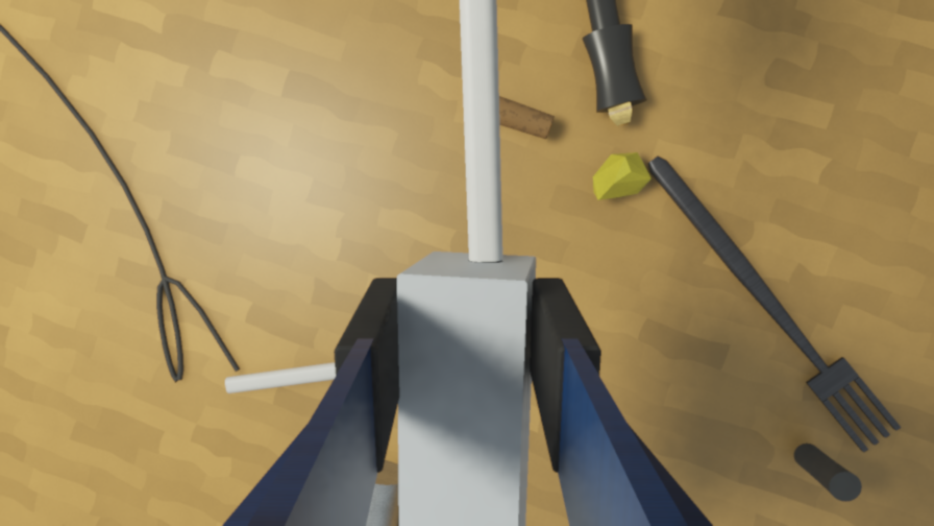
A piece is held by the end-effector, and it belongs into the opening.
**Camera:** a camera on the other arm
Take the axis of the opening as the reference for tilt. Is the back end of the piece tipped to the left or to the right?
left
